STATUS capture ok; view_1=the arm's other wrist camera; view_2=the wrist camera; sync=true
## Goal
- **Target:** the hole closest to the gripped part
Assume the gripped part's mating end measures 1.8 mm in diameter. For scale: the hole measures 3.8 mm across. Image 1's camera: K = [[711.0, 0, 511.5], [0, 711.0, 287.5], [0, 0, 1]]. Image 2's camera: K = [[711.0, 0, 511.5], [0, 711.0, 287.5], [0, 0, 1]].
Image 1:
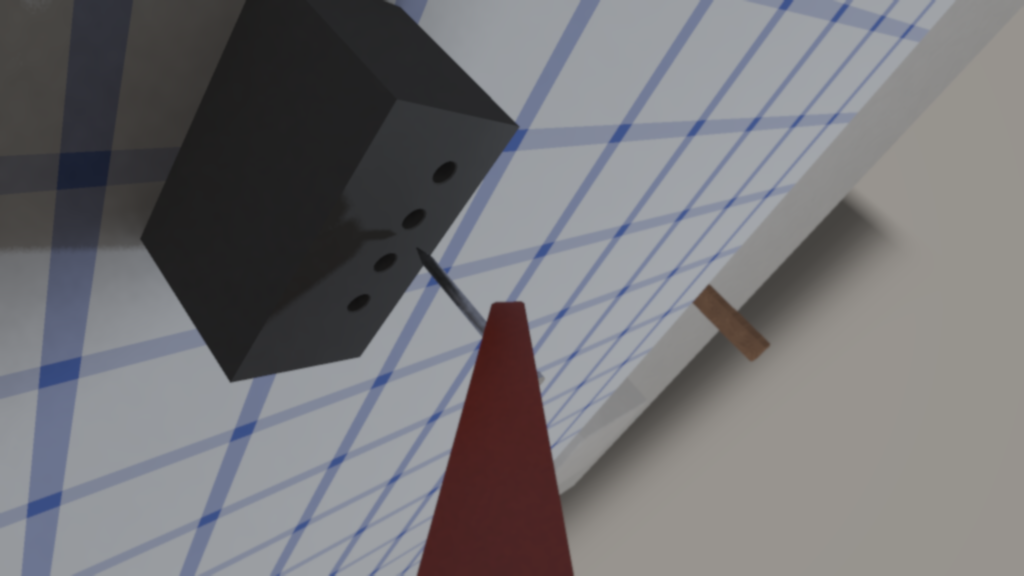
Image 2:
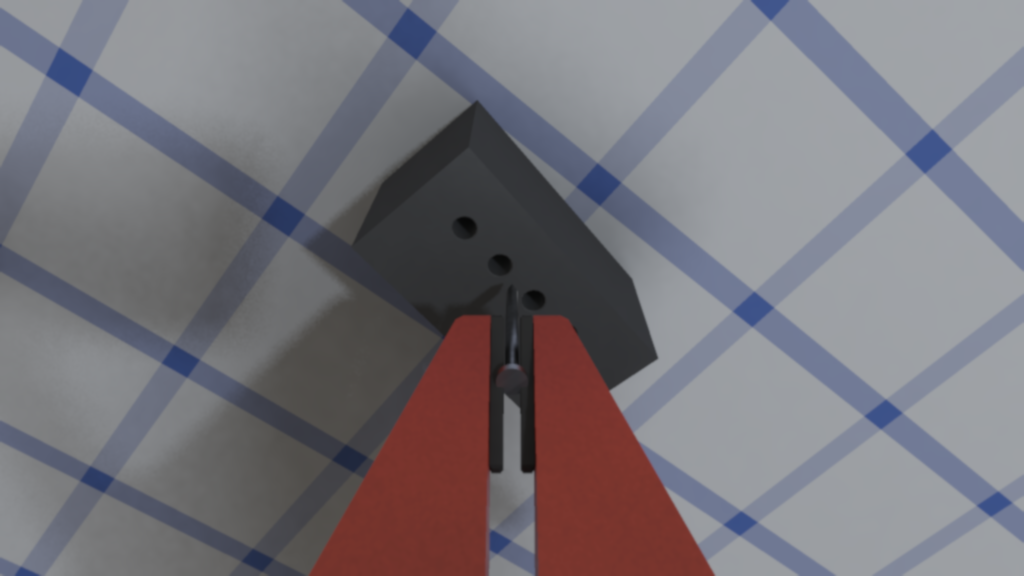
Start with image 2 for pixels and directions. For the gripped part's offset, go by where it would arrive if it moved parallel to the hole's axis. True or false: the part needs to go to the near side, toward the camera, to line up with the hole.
True

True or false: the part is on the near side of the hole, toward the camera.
False

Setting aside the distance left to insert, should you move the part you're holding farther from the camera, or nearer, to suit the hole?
Nearer

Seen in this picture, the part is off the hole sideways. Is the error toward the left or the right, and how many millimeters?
Toward the right, 2.0 mm

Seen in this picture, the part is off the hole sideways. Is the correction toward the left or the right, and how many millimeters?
Toward the left, 2.0 mm

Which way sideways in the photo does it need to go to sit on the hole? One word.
left
